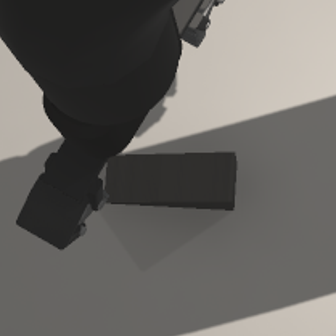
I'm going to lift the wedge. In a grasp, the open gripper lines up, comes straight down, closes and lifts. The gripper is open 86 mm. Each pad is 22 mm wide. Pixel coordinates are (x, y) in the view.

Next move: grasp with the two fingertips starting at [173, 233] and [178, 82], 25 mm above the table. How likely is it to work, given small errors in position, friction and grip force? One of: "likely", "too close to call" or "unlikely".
too close to call
